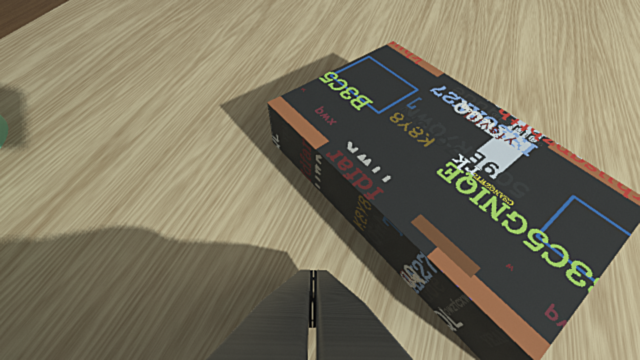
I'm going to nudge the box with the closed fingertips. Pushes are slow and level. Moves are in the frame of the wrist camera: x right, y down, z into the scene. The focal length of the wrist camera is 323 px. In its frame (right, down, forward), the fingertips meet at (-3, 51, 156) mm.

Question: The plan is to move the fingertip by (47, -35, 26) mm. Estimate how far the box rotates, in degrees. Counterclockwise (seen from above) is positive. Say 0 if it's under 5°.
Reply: 0

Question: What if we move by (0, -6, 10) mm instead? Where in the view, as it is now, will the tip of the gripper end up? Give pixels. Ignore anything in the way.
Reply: (313, 266)
